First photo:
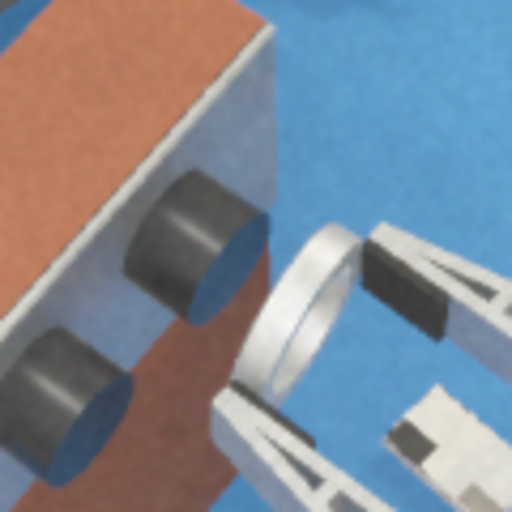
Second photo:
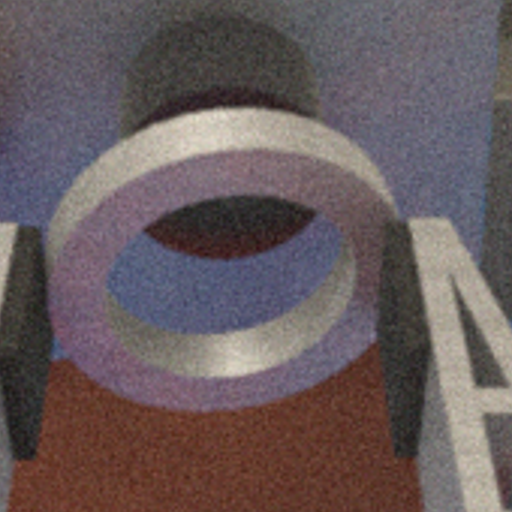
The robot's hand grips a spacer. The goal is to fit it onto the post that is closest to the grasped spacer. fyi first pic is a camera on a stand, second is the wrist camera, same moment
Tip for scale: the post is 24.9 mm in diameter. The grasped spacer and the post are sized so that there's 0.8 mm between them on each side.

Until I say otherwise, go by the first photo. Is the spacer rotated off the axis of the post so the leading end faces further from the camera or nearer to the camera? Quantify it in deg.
nearer, 5°
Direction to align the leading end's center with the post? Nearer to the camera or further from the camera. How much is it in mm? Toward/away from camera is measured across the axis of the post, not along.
further, 0.2 mm
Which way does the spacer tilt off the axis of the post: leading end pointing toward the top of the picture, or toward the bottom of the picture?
down
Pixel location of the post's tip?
(230, 270)
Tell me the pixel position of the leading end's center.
(282, 312)
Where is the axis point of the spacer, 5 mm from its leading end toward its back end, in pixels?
(305, 326)
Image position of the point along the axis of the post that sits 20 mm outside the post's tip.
(317, 331)
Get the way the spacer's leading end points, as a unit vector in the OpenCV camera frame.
[-0.83, -0.48, 0.27]
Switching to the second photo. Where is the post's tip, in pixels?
(225, 178)
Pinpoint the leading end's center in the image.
(221, 249)
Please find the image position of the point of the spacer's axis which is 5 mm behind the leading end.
(228, 281)
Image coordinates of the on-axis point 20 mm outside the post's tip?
(233, 293)
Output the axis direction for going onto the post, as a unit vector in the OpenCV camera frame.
[-0.03, -0.65, 0.76]
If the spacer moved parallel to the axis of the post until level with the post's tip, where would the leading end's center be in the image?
(216, 179)
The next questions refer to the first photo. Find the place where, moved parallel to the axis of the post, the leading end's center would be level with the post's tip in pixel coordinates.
(227, 274)
